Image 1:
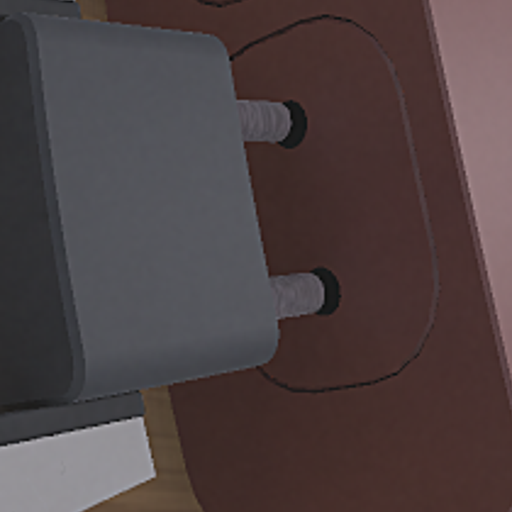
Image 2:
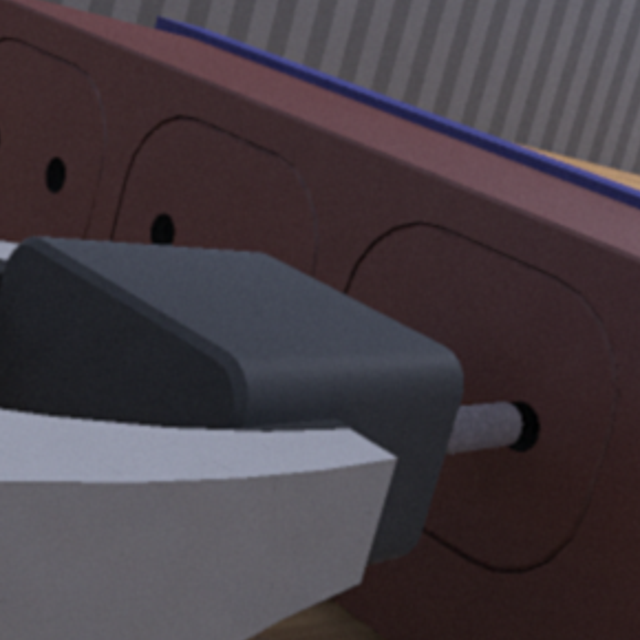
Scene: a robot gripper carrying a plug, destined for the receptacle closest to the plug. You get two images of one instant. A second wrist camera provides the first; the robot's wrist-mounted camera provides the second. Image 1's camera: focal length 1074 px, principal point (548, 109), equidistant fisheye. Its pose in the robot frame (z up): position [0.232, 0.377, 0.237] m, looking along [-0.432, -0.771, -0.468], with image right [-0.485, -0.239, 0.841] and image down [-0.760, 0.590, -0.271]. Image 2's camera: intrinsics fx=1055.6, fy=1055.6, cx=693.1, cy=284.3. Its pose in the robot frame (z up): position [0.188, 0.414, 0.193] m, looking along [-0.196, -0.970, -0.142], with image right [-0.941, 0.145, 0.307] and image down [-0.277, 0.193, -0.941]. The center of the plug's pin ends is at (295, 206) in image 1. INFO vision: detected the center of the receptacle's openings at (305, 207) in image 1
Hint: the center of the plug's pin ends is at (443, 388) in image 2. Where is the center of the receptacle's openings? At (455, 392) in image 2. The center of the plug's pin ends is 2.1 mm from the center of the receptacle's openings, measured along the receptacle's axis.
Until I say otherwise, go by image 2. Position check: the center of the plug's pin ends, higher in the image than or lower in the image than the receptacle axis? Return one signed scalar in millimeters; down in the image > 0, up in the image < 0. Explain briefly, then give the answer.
Tip at (443, 388), receptacle at (455, 392)
Gap along the axis ≈ 2.1 mm
Pushed straight in, it lands at (456, 387)
Its miss has a component of 4.6 px up in the image
Scale that way ≈ 9.15 px/mm
Offset = 4.6 / 9.15 = 0.5 mm
Answer: -0.5

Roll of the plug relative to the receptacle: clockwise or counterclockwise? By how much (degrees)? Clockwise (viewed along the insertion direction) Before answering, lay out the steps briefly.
Across its tip, its midline runs from (437, 406) to (448, 370)
Matched to the receptacle, that would run from (437, 406) to (448, 370)
So it's rolled about 0°
Answer: 0°

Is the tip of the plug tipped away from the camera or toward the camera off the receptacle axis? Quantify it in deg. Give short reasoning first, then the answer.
If it were straight, the plug would be seen about 43° from end-on
It's seen about 43° from end-on
Its rear end leans 43 - 43 = 0°
Answer: 0°
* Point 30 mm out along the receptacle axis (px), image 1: (84, 218)
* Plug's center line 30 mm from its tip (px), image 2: (192, 406)
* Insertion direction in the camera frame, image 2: [0.49, 0.03, 0.87]
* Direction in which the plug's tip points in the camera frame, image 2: [0.49, 0.03, 0.87]
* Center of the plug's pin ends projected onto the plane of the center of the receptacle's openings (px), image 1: (308, 205)
